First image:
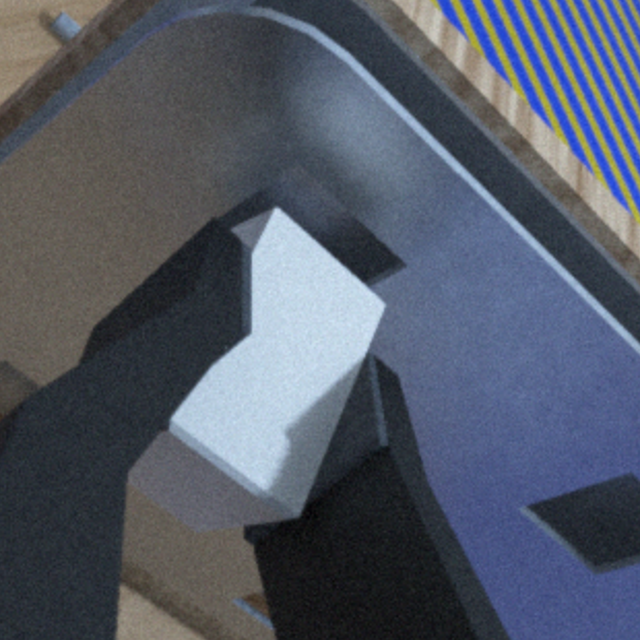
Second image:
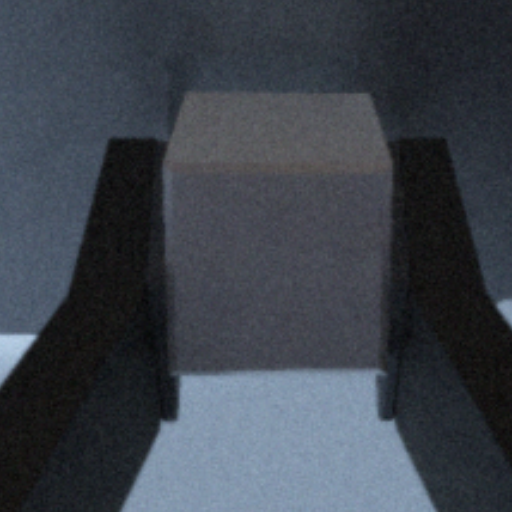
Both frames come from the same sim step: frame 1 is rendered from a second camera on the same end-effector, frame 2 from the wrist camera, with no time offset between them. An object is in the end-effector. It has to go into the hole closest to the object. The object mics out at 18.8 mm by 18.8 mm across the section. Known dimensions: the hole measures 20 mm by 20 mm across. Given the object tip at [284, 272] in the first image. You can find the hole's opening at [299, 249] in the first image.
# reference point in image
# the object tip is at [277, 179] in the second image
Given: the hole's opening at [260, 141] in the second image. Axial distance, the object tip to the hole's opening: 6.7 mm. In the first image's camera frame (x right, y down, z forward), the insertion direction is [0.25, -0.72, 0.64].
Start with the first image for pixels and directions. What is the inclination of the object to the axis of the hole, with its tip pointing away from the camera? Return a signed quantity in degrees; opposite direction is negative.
-9

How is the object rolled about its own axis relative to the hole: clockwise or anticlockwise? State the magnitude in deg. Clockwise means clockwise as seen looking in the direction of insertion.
0 degrees

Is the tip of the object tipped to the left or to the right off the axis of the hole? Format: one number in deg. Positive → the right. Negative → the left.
6

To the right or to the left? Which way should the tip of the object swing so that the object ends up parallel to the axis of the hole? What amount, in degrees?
6 degrees left

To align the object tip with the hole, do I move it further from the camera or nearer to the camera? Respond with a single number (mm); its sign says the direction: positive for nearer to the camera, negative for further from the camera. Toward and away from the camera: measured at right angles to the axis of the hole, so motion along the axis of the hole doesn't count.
-2
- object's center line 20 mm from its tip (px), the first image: [222, 403]
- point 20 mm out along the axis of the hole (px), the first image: [261, 365]
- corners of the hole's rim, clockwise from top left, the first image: [194, 233], [298, 164], [408, 266], [300, 323]
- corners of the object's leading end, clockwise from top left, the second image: [193, 98], [361, 98], [358, 257], [197, 257]
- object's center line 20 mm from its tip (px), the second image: [277, 235]
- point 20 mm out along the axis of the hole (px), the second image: [258, 226]
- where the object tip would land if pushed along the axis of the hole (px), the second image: [277, 153]
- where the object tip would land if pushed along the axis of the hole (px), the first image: [296, 236]
